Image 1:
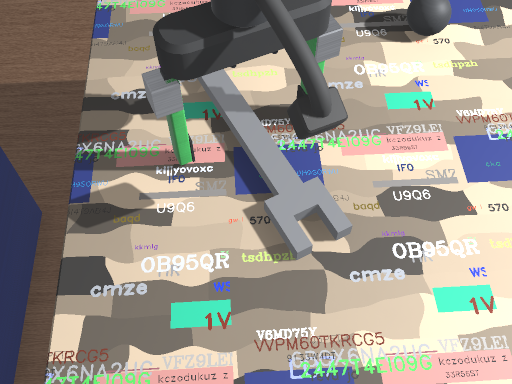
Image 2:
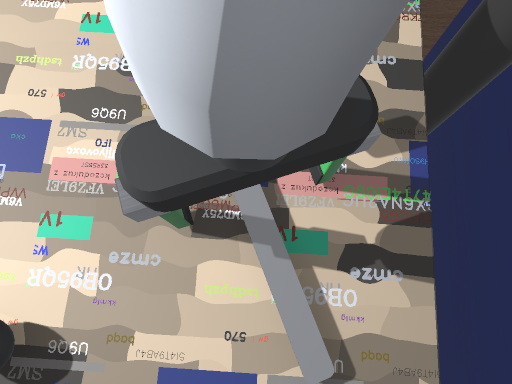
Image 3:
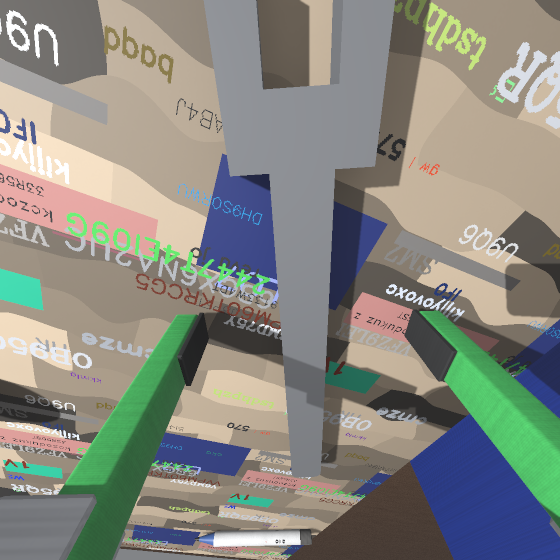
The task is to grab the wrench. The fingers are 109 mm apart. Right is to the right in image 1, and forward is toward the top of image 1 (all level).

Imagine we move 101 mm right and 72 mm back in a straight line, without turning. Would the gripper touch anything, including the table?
Yes
